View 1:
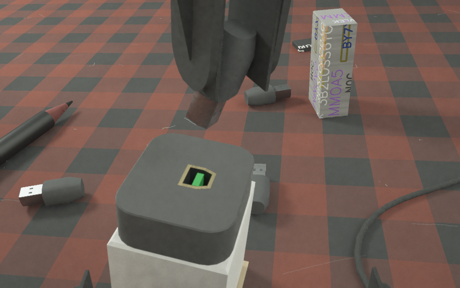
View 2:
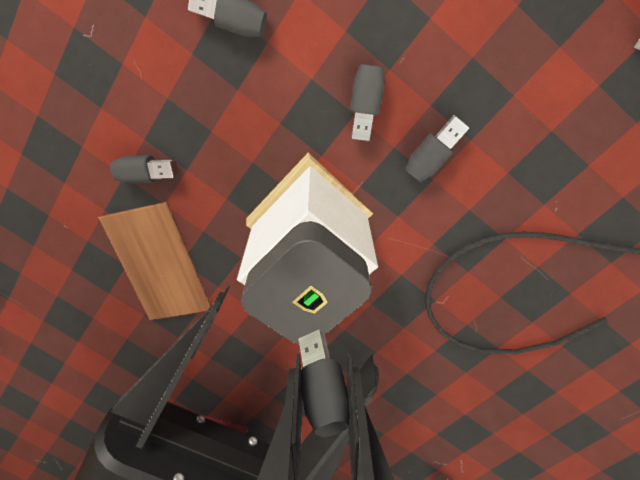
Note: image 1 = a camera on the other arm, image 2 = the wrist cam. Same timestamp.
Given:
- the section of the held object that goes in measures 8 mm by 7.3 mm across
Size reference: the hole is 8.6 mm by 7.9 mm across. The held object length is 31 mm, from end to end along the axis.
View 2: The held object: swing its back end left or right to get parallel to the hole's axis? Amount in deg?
10.7 degrees left
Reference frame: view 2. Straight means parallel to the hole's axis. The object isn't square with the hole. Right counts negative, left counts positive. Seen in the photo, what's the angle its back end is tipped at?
-10.7°
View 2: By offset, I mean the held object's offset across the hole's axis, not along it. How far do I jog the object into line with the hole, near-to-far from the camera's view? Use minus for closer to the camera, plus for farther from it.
+1 mm
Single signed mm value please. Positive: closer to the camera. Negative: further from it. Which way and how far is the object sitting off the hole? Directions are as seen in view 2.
1
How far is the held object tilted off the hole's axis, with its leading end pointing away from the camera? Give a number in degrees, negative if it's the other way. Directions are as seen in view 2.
-11.9
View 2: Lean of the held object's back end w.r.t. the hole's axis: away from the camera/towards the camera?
Away
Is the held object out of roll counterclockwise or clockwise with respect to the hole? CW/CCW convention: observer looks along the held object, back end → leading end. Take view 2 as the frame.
Clockwise
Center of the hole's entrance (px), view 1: (198, 177)
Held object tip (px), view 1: (202, 119)
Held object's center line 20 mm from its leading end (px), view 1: (224, 65)
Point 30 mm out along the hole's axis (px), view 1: (202, 97)
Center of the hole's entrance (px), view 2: (311, 301)
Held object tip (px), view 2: (313, 338)
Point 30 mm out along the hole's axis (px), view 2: (309, 359)
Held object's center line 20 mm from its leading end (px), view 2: (324, 392)
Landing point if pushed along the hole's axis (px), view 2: (314, 298)
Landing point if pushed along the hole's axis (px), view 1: (199, 174)
